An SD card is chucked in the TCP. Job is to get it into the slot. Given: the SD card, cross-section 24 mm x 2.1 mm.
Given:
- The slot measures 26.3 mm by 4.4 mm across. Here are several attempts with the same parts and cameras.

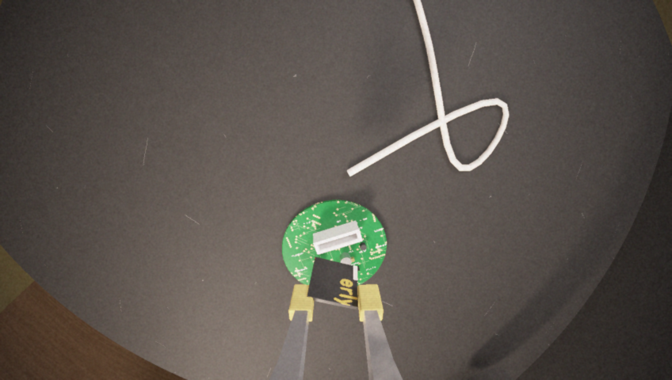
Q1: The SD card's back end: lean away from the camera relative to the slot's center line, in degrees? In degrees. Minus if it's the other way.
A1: +2.0
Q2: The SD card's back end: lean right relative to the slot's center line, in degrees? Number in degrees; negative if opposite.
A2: -8.3
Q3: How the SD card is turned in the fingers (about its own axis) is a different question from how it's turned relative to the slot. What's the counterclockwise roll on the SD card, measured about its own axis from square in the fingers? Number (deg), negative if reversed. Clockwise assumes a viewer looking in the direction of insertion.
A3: -14.1
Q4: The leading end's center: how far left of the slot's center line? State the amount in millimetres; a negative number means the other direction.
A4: +3
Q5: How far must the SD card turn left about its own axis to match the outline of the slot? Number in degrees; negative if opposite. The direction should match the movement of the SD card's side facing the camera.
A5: +30.8
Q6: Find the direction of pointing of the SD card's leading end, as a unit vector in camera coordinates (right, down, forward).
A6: [0.05, -0.36, 0.93]
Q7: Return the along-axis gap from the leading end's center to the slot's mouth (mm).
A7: 29

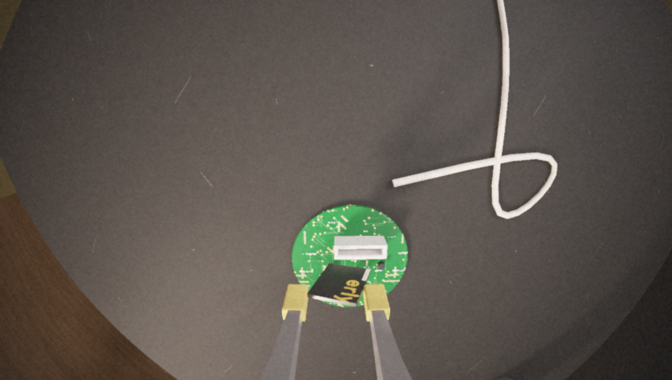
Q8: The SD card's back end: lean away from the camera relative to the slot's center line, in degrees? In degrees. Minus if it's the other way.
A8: -3.0
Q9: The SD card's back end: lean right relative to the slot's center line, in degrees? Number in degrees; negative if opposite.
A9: -17.5
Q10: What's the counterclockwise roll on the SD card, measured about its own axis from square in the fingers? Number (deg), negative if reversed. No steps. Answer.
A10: -0.1
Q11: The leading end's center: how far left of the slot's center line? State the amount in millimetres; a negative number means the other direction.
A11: +7
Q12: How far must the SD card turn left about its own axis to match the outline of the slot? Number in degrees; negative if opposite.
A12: 0.0
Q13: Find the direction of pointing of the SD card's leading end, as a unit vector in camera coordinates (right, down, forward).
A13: [0.30, -0.23, 0.92]
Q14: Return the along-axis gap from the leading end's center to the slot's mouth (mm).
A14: 10

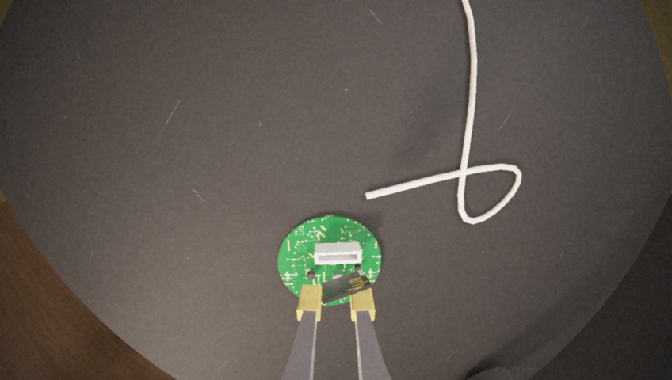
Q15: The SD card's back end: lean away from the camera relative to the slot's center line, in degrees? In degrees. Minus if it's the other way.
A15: -20.1
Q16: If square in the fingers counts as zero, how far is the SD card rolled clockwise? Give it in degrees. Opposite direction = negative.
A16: -18.8
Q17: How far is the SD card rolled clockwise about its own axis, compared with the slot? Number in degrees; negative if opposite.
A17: -17.5
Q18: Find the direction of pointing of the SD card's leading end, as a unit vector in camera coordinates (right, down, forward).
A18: [-0.05, 0.08, 1.00]
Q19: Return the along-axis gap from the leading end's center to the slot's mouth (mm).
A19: 28

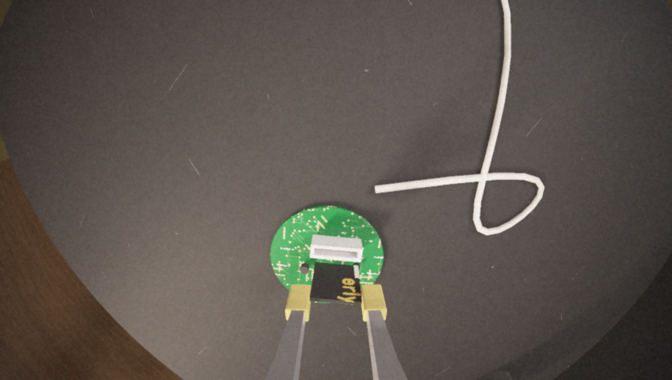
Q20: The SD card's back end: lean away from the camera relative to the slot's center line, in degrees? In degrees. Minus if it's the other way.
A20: 0.0
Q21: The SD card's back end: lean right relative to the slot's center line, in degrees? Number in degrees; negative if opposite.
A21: -0.2
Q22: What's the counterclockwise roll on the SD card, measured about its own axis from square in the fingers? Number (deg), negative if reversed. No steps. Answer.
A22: -5.9
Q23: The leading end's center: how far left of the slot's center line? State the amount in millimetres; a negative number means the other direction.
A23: 0
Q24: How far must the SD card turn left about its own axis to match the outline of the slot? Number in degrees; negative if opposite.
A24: 0.0
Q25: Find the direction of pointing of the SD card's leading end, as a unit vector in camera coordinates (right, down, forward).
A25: [0.01, -0.29, 0.96]
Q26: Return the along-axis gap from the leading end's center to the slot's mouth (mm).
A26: 13

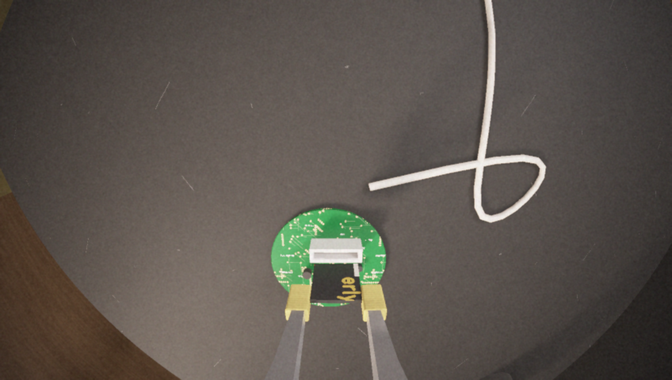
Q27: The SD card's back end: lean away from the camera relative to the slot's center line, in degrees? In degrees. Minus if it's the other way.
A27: 0.0
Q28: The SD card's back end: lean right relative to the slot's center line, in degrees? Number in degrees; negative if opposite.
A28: 0.0
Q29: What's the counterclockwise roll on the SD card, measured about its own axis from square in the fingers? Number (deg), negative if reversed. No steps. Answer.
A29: 0.0
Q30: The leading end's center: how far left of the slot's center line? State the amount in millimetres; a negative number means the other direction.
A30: 0
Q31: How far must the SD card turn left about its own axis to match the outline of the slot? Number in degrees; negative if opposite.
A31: 0.0
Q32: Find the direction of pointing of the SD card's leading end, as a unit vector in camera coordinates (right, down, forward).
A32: [0.00, -0.29, 0.96]
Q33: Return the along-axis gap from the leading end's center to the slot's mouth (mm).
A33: 10

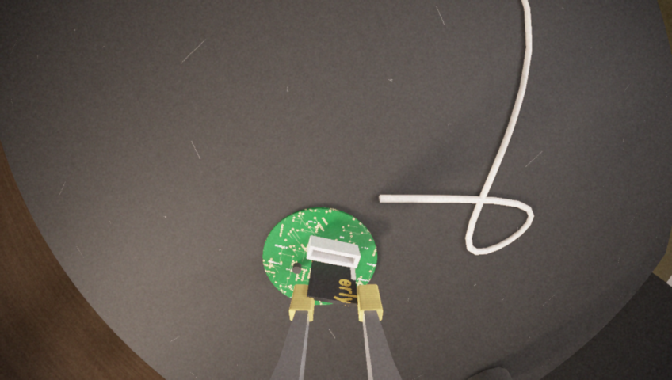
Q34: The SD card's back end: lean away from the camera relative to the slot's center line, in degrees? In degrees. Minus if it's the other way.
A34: -1.2
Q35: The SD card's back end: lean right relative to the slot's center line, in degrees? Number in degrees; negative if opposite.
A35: -3.2
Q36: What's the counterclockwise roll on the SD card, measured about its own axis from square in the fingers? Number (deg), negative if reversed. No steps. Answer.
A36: -11.8
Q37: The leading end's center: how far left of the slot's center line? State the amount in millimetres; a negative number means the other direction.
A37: +1
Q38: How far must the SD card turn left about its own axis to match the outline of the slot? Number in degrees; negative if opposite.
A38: -3.1
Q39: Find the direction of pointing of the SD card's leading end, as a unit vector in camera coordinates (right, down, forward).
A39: [0.00, -0.28, 0.96]
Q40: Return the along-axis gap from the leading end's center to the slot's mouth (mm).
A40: 11

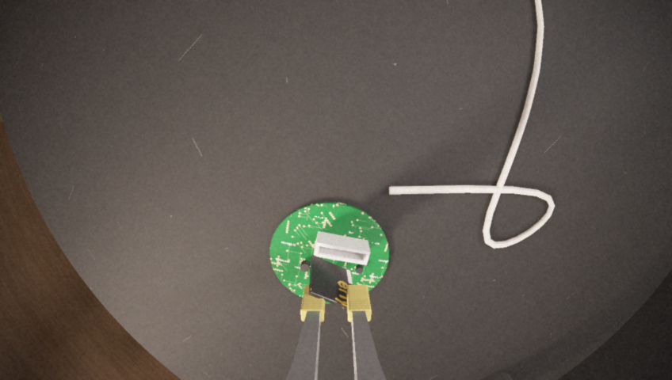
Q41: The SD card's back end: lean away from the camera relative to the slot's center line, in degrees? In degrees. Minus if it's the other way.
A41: +0.8
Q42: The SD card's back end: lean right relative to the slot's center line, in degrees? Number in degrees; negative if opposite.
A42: +3.4
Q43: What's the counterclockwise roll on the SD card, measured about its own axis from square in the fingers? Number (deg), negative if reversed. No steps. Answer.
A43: -30.1
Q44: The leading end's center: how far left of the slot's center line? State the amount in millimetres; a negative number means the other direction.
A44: +6
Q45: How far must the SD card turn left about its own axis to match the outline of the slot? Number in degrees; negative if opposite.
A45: +18.1
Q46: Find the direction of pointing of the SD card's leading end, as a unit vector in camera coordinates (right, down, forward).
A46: [-0.05, -0.33, 0.94]
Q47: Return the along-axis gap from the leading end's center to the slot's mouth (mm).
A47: 5

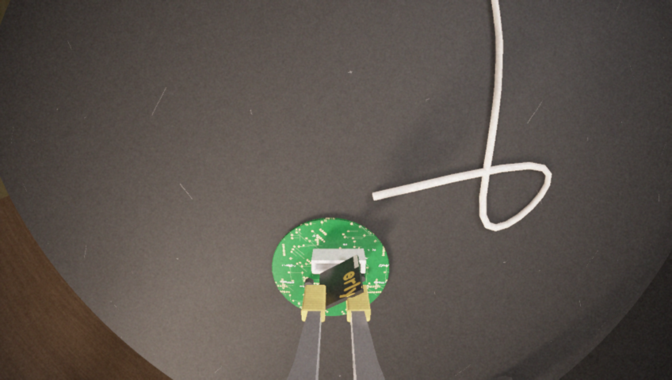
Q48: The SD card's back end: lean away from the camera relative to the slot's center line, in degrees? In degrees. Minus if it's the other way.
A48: 0.0
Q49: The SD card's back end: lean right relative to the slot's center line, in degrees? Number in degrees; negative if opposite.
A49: 0.0
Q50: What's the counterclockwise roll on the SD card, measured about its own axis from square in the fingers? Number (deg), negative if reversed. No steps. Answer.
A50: +31.5
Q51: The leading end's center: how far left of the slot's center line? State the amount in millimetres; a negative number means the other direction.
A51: 0
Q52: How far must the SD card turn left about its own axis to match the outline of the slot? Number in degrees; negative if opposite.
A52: -31.5
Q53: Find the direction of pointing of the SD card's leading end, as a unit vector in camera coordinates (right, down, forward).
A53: [0.00, -0.29, 0.96]
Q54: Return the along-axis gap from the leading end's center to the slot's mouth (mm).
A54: 4
